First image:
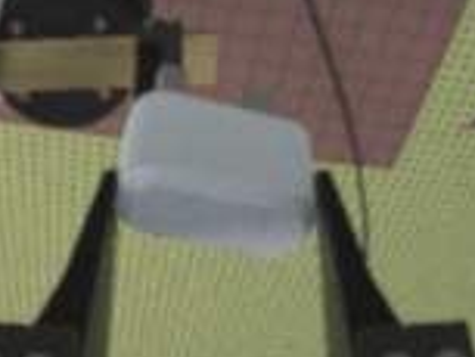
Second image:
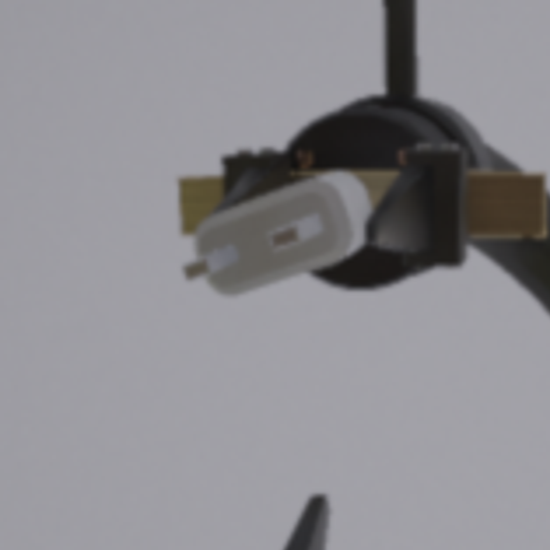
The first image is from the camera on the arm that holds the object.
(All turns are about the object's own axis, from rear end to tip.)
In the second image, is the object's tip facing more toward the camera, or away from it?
Toward

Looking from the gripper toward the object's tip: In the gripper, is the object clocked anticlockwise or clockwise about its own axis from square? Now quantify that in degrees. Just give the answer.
Clockwise, 18°

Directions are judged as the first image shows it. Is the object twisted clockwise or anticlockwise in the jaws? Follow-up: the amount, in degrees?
Clockwise, 18°

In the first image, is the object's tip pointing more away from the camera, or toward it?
Away

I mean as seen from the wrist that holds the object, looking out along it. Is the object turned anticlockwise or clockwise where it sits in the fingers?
Clockwise

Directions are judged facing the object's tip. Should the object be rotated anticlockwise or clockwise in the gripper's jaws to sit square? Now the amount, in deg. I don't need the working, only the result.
Clockwise, 18°
